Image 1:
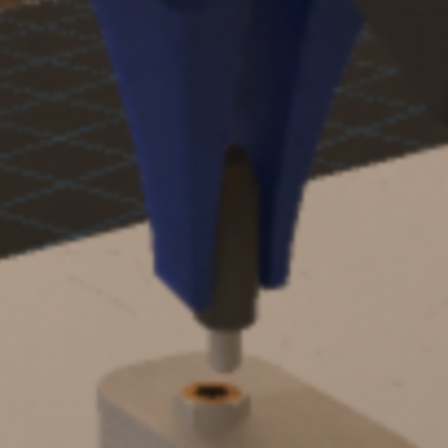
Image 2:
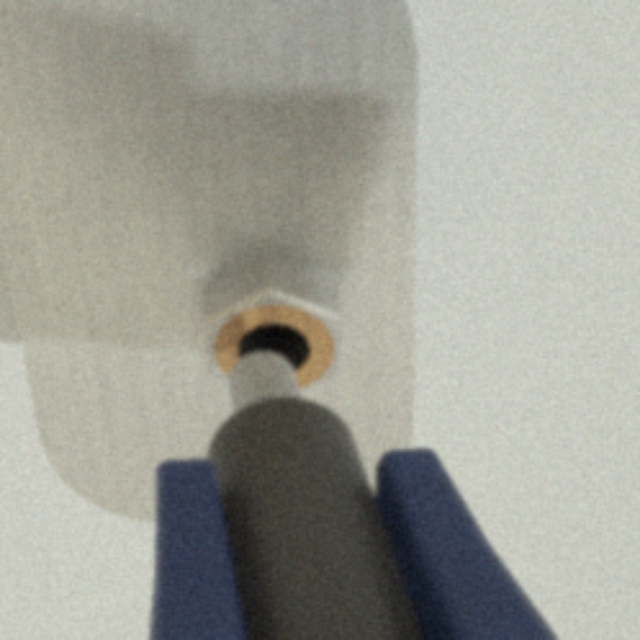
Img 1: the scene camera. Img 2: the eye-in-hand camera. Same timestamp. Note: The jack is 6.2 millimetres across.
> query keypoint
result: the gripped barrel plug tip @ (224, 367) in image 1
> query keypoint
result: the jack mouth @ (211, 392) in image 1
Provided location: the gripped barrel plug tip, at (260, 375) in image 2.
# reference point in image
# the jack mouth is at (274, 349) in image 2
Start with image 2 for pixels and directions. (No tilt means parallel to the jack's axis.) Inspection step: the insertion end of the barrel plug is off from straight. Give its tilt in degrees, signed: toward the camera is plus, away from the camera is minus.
-12°
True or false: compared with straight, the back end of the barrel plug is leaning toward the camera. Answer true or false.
true
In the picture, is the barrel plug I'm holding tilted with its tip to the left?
Yes
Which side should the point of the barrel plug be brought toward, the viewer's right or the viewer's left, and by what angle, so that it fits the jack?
The viewer's right, 6°
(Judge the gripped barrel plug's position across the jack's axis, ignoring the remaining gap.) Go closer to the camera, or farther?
Farther.
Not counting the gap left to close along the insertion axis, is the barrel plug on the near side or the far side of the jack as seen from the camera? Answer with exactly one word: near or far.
near
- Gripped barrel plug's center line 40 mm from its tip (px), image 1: (227, 169)
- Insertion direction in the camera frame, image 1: [0.03, 0.98, 0.18]
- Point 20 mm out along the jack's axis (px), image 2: (287, 551)
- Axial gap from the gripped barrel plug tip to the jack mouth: 5.2 mm
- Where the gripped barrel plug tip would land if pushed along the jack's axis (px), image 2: (257, 330)
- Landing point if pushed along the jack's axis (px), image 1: (224, 395)
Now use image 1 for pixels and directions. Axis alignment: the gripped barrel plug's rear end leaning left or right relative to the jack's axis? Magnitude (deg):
Right, 1°
